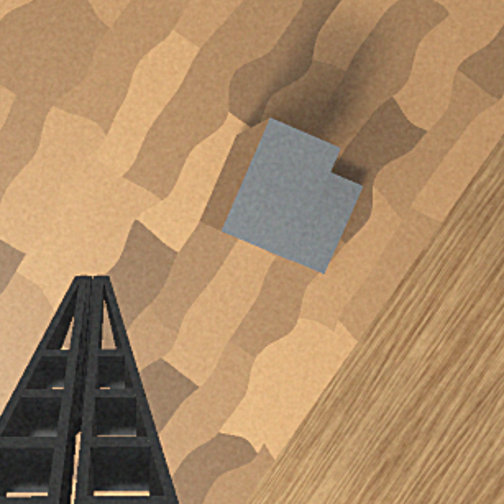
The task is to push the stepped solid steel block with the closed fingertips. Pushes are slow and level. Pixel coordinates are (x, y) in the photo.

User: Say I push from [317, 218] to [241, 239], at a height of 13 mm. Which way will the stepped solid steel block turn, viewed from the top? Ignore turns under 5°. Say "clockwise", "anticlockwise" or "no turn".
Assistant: clockwise
